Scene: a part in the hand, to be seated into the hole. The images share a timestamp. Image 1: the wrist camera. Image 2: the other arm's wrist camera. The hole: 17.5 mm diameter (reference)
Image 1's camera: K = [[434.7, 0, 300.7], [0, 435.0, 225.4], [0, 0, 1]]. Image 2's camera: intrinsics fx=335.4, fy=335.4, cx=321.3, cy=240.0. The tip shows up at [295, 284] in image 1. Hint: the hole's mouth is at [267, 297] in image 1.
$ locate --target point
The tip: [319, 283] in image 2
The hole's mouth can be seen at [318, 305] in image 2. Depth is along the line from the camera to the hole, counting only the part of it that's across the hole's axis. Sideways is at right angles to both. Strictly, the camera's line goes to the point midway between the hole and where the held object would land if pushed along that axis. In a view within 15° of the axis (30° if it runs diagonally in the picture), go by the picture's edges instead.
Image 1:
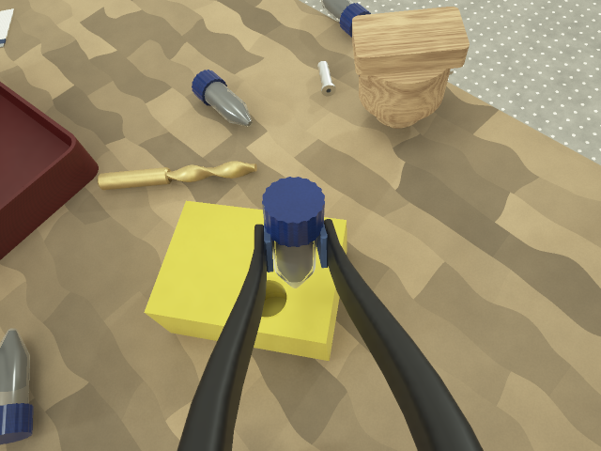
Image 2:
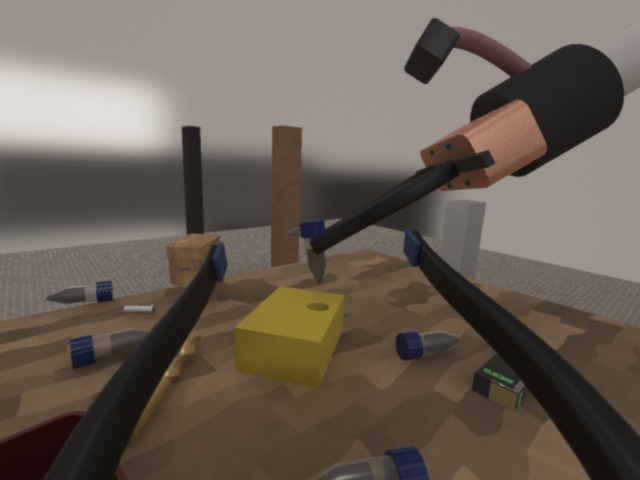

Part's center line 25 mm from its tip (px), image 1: [294, 249]
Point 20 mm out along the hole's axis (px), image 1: [259, 280]
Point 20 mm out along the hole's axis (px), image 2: [319, 282]
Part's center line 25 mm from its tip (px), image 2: [316, 254]
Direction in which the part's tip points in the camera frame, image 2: [0.12, 0.99, 0.12]
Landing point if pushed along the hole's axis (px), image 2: [319, 298]
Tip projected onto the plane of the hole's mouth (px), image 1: [298, 295]
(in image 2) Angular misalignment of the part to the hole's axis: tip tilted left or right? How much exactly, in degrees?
9° right
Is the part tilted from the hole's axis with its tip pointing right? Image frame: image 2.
Yes
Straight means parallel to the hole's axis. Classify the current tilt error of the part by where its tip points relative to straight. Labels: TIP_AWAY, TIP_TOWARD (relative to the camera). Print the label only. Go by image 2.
TIP_TOWARD
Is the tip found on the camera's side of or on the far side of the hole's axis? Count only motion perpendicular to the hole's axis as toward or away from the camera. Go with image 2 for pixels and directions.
Far side
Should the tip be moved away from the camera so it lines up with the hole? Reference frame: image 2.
No
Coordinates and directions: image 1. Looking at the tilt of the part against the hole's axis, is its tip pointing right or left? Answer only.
Left
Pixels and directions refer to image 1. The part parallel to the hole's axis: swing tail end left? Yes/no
Yes
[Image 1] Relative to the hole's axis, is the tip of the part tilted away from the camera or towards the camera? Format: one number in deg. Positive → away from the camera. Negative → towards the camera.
-7
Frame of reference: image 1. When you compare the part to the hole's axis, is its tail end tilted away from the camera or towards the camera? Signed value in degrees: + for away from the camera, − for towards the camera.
7
